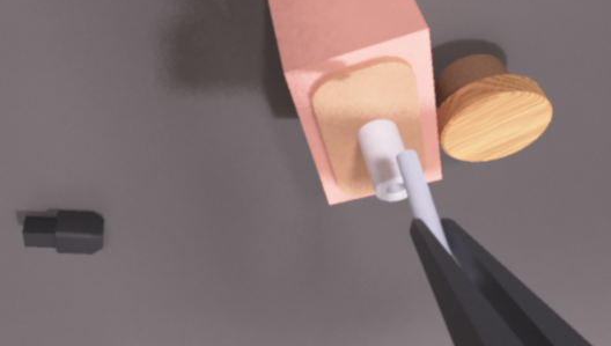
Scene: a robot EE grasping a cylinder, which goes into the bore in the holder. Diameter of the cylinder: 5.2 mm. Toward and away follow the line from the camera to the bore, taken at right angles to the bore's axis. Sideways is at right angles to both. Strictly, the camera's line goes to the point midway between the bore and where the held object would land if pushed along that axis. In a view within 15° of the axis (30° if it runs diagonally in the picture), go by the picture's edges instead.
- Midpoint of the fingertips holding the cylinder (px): [428, 223]

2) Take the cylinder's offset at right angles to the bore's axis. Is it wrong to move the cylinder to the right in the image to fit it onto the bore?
Yes

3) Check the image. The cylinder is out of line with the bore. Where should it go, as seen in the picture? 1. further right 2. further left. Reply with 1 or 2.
2
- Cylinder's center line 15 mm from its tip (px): [421, 202]
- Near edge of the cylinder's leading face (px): [404, 150]
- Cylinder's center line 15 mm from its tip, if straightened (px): [423, 201]
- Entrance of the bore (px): [396, 189]

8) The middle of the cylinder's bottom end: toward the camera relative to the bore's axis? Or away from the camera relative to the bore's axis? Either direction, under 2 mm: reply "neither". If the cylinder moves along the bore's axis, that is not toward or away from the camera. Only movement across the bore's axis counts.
Toward

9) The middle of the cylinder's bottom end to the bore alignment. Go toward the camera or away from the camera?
Away
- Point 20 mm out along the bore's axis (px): [415, 245]
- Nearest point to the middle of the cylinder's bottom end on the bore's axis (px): [402, 208]
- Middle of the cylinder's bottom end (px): [406, 156]

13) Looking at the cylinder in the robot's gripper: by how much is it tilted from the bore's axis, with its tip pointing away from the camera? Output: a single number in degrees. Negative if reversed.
-1
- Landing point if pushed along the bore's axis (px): [398, 136]
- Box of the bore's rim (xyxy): [387, 184, 406, 195]
